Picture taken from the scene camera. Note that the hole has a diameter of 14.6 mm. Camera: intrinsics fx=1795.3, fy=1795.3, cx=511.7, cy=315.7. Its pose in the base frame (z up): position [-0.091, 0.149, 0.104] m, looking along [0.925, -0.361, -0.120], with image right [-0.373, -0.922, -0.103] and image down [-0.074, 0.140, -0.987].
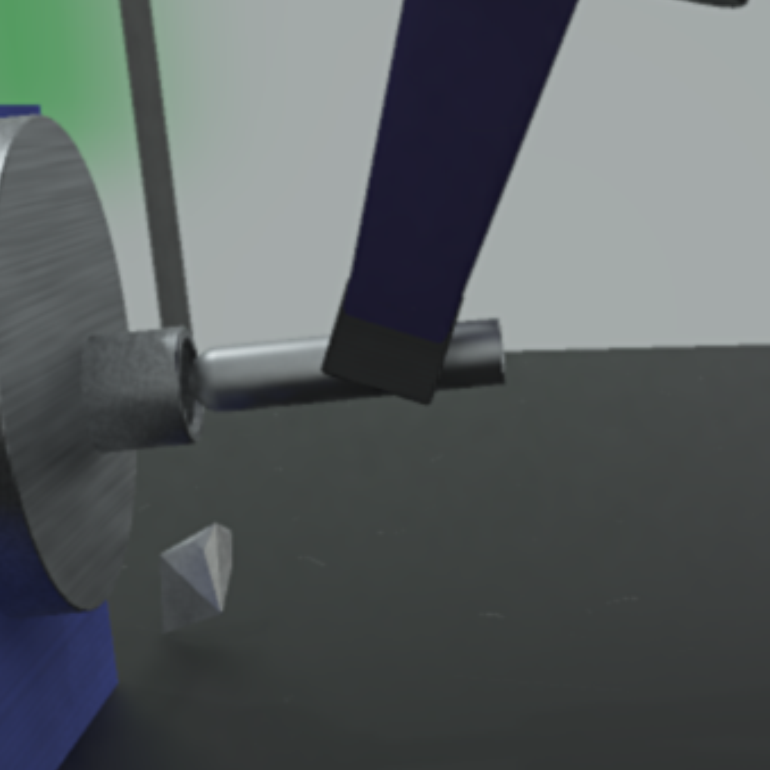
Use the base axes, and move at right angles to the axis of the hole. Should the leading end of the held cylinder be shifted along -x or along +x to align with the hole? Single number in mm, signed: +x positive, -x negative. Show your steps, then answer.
Move toward the bottom of the picture ≈ 0.4 mm, along [-0.13, 0.05, -0.99]
Move to the far side ≈ 1.4 mm, along [0.91, -0.38, -0.14]
x: 0.4 × -0.13 + 1.4 × 0.91 = 1.2 mm
=> 1.2
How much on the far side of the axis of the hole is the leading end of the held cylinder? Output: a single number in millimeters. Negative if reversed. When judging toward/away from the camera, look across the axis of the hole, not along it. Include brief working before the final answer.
Leading end at (190, 382), hole at (191, 384)
Gap along the axis ≈ 0.2 mm
Pushed straight in, it lands at (189, 382)
Its miss has a component of 1.7 px to the near side
Scale that way ≈ 1.2 px/mm
Offset = 1.7 / 1.2 = 1.4 mm
=> -1.4
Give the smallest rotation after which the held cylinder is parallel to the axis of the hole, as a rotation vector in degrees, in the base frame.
[0, 0, 0]
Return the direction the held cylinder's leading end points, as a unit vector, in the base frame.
[0.39, 0.92, 0.00]
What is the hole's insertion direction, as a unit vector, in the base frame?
[0.39, 0.92, 0.00]
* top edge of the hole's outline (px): (187, 342)
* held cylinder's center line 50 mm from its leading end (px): (480, 353)
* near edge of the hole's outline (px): (182, 385)
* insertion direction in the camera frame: [-0.99, 0.10, 0.02]
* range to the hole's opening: 31.4 cm
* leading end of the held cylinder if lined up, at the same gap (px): (192, 384)
